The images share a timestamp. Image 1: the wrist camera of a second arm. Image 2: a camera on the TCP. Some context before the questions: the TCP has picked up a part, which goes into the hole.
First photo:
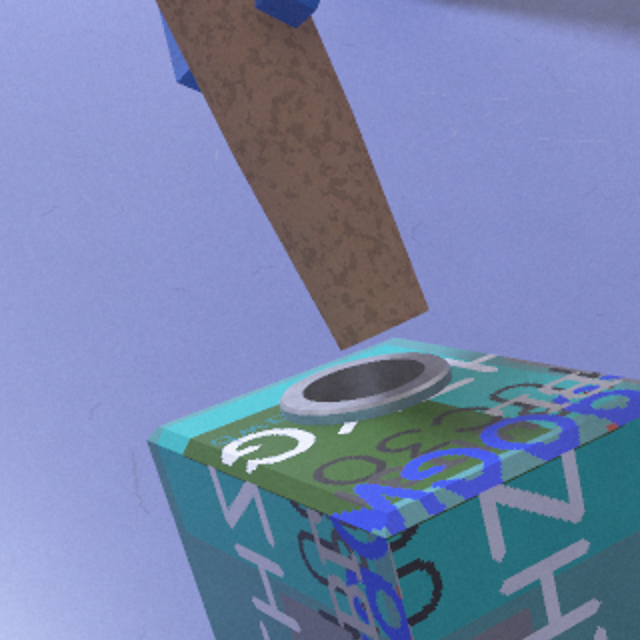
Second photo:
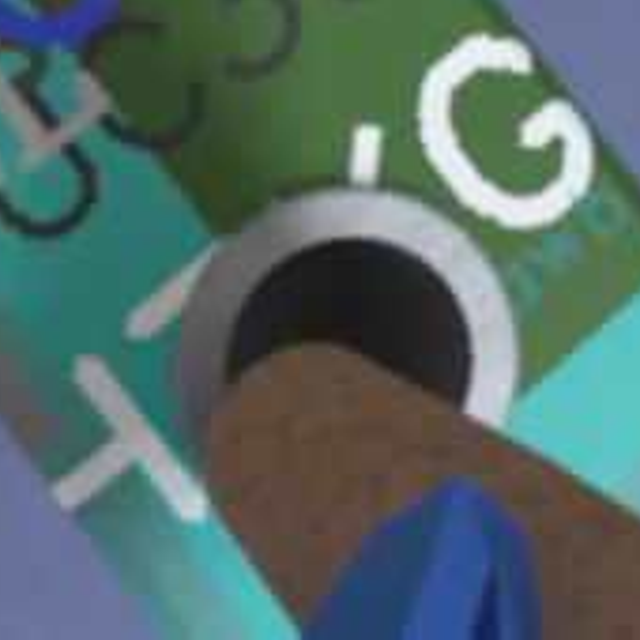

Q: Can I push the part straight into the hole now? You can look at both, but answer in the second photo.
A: No. Tilt the part's tail end 14° to the left and 10° toward the top of the picture, pivoting on its leading end. Move the part 3.0 mm to the right and 3.8 mm toward the top of the picture. Then slide it straight in.
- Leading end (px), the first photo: [385, 330]
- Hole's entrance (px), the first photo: [363, 379]
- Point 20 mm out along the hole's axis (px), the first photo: [317, 197]
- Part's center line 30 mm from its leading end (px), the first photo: [262, 68]
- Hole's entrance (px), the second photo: [350, 364]
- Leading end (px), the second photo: [302, 448]
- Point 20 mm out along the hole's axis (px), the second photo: [407, 404]
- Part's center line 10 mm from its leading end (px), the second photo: [371, 509]
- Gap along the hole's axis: 4.1 mm
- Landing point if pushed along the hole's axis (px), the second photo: [294, 438]
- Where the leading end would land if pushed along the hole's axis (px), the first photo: [393, 365]
